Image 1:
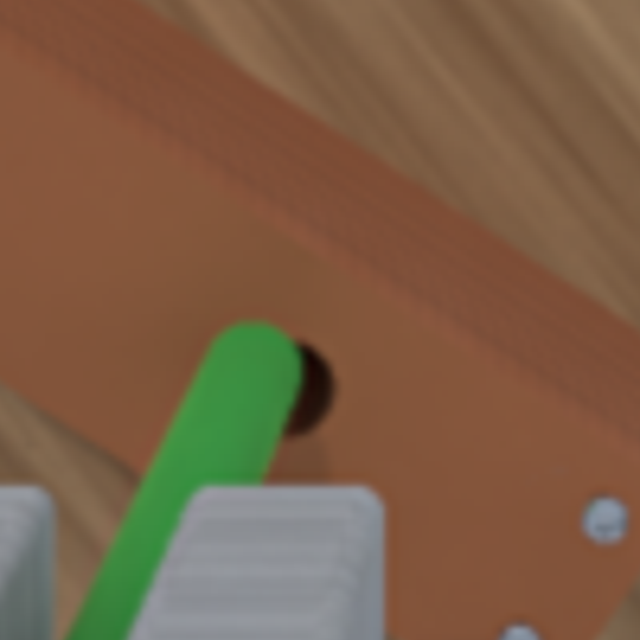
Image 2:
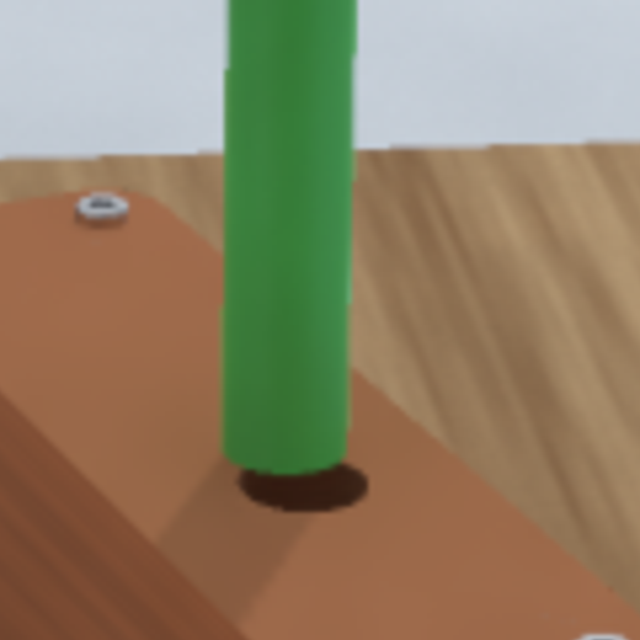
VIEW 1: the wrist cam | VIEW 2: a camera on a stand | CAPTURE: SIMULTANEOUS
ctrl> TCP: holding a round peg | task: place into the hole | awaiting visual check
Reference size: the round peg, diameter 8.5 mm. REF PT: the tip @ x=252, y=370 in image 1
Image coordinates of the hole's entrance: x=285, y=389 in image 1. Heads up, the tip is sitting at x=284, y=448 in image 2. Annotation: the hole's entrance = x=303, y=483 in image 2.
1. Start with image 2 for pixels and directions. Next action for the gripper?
Swing the round peg's rear end 2 degrees closer to the camera, pivoting on its tip. Shift the round peg 1.4 mm right and 3.2 mm closer to the camera. Then push it straight in.
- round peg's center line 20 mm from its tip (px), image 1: x=209, y=469
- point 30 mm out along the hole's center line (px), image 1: x=236, y=557
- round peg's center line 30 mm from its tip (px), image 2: x=291, y=28
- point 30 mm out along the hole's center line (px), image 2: x=320, y=68
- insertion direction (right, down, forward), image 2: [0.00, 0.91, 0.42]
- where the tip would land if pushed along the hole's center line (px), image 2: x=283, y=461
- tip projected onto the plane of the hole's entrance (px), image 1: x=254, y=365
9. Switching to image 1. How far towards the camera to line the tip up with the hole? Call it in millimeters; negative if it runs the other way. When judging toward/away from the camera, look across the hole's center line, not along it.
-1.2
